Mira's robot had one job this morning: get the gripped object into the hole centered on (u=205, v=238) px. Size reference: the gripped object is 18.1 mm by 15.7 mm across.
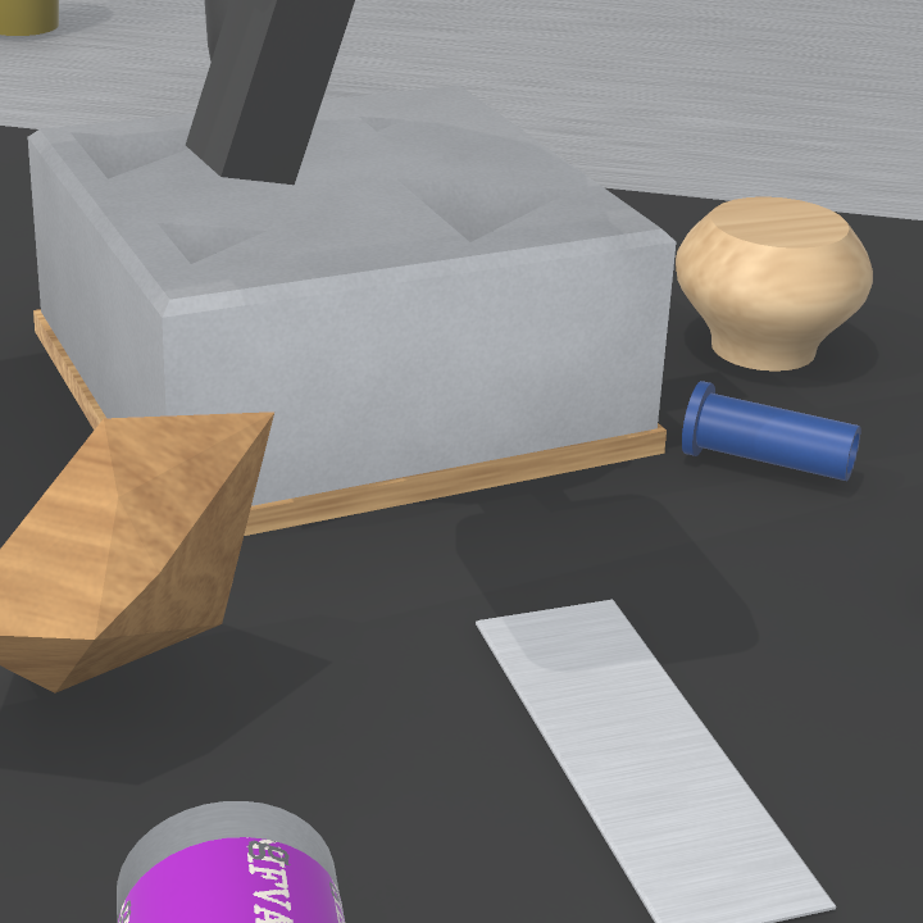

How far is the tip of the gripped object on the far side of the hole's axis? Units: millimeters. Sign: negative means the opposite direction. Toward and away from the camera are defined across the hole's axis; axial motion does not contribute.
-17.3
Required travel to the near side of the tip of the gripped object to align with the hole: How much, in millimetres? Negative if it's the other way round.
-17.3
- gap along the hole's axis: 18.6 mm
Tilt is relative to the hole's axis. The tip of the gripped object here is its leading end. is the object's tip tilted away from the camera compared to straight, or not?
no
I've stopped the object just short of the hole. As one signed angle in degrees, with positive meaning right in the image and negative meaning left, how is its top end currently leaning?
19°
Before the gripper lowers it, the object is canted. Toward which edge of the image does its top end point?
Right
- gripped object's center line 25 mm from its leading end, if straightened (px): (230, 7)
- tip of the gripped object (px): (233, 169)
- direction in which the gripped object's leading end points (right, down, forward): [-0.33, 0.90, 0.27]
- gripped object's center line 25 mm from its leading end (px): (284, 11)
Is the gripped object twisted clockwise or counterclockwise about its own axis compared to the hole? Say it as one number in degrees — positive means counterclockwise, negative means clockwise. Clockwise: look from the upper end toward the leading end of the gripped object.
-1
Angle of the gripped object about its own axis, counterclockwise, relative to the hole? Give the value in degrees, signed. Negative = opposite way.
-1
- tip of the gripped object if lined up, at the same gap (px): (202, 131)
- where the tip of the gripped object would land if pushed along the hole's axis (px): (236, 280)
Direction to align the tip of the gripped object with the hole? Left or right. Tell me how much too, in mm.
left, 4.8 mm
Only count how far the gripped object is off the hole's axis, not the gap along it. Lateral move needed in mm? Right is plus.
-4.8 mm
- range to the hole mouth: 31.6 cm
